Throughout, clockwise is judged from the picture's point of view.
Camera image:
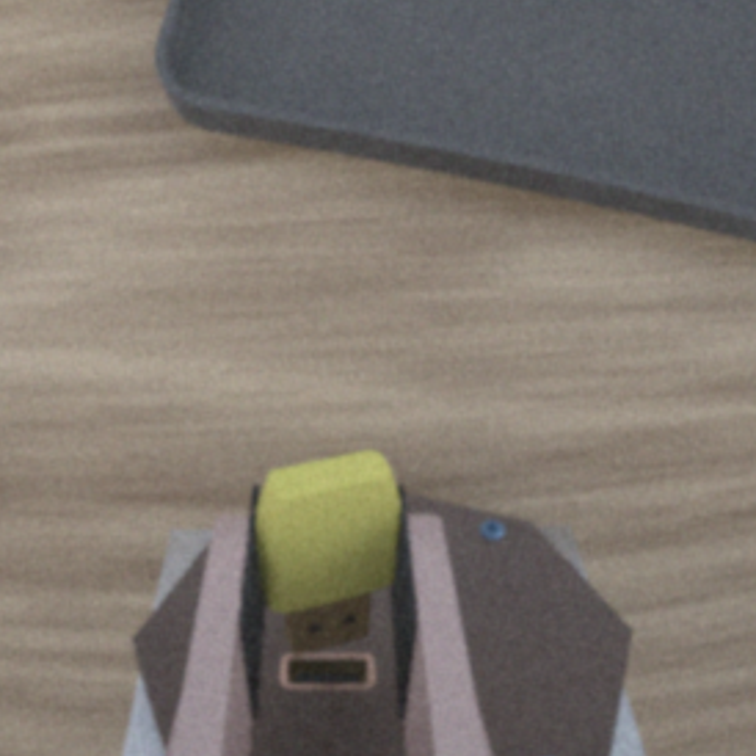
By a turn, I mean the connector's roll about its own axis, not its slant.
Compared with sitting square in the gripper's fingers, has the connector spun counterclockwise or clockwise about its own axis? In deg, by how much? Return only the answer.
20° counterclockwise

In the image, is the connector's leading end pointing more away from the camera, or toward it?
Away
